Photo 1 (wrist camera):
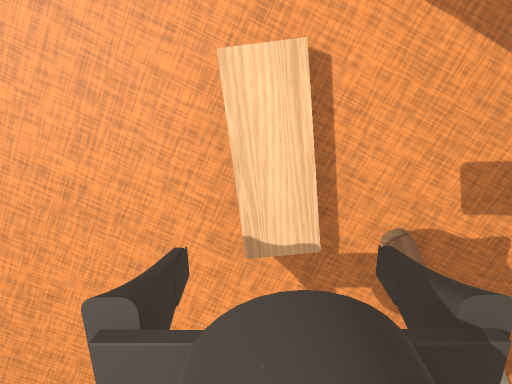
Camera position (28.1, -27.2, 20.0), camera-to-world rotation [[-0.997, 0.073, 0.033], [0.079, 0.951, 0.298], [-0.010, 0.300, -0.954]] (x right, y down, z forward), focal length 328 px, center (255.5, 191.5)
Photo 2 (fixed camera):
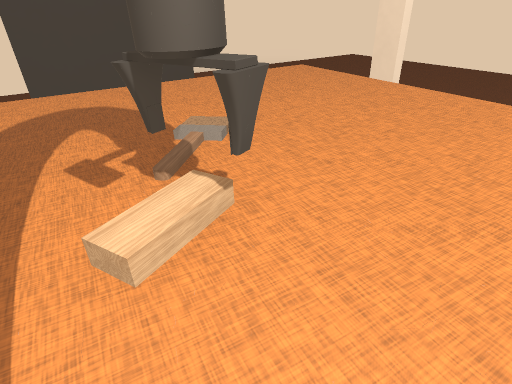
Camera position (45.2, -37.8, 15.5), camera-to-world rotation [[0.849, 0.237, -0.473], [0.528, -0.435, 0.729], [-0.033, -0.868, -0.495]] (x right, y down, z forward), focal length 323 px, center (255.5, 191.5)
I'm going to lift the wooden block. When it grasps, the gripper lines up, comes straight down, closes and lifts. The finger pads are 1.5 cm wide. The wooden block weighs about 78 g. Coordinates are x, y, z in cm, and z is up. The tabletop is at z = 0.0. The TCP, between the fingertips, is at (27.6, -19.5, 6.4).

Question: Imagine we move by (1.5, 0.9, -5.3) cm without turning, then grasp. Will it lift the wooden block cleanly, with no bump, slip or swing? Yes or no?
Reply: Yes
